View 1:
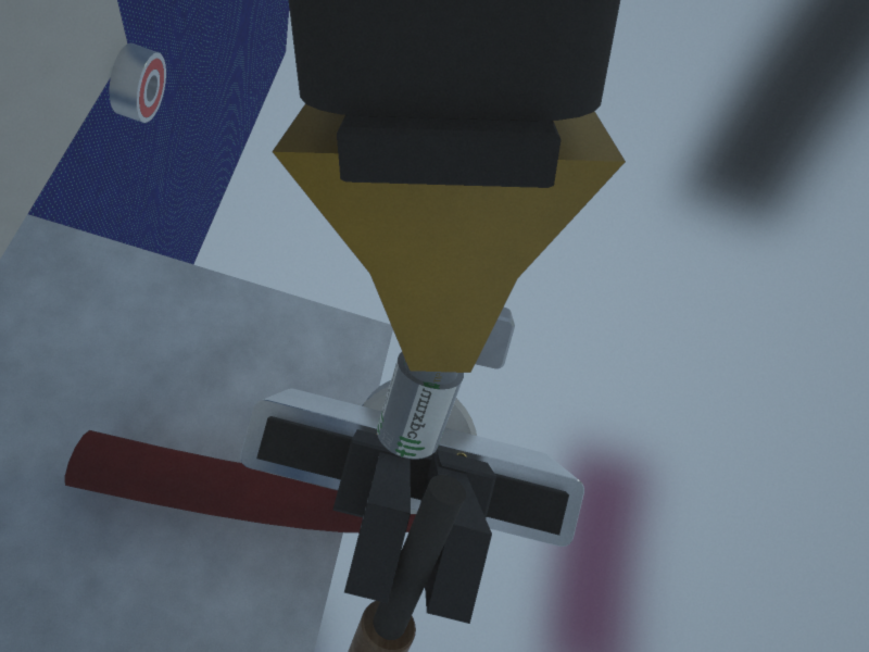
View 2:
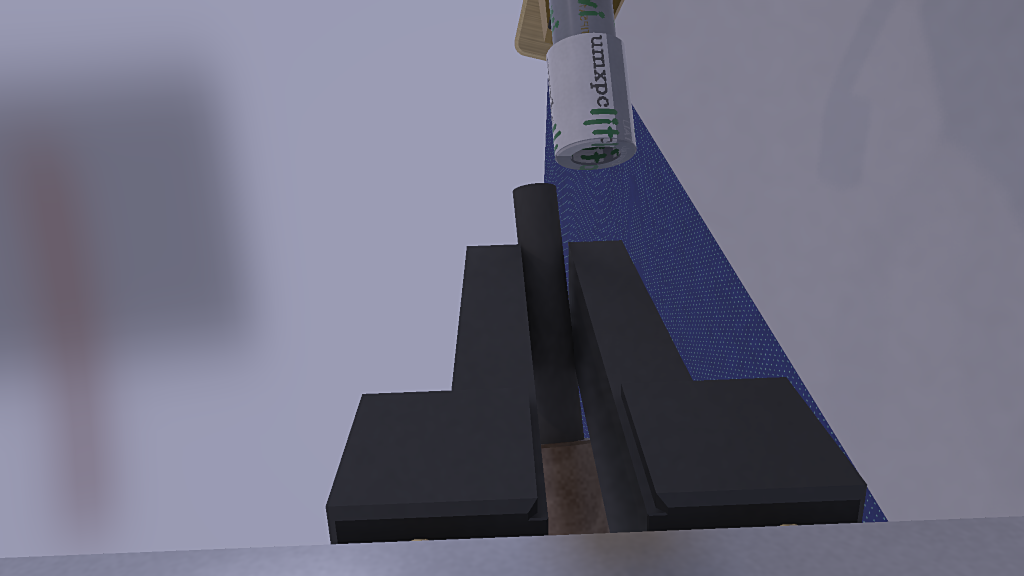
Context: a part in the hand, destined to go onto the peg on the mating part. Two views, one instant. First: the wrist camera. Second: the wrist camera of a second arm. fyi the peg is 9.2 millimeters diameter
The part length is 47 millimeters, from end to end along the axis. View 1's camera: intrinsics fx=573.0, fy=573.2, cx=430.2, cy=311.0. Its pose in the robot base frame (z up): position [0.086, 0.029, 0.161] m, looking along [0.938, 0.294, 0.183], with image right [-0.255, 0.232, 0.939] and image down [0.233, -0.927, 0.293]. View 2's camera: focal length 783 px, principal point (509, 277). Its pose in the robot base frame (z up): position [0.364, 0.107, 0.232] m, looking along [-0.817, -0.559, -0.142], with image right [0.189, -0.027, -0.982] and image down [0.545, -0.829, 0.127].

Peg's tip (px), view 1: (447, 489)
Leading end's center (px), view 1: (407, 435)
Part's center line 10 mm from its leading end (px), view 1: (417, 405)
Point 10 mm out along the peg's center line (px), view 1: (461, 458)
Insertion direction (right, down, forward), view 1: [-0.29, 0.85, 0.44]
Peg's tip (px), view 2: (534, 189)
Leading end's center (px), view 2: (595, 156)
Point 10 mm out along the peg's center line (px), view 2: (529, 143)
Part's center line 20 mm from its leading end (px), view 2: (586, 62)
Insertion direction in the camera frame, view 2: [0.10, 0.98, -0.17]
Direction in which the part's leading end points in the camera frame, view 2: [0.07, 0.97, -0.22]
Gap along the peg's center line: 2.2 mm
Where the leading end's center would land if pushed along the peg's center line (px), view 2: (597, 166)
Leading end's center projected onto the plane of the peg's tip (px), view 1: (405, 442)
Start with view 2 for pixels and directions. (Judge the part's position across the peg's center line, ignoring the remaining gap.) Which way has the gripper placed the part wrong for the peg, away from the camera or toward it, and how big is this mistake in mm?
Toward the camera, 10.4 mm.
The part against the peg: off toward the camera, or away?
toward the camera
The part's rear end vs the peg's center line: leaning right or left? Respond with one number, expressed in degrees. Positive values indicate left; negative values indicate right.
-1
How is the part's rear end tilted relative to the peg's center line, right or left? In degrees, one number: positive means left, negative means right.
-1
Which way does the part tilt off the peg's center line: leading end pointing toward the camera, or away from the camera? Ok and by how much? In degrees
3° toward
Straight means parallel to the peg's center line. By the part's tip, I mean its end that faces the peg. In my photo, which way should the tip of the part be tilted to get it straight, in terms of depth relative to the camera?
Away from the camera
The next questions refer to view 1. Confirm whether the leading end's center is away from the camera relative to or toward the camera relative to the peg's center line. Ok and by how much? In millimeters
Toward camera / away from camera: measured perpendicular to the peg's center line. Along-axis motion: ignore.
9.6 mm away
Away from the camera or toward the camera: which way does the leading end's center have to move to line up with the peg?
Toward
